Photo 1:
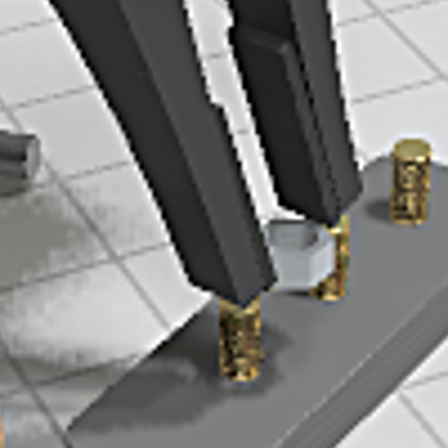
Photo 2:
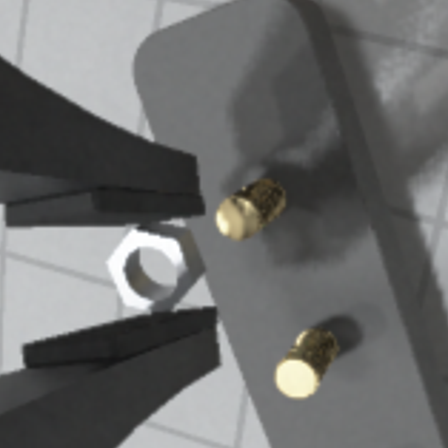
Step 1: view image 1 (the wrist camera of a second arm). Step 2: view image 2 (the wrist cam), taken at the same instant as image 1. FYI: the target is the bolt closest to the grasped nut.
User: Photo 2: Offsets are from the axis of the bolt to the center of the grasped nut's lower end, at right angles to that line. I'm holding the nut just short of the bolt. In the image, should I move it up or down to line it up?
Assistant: up
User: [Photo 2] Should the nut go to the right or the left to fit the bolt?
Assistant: It should go to the right.
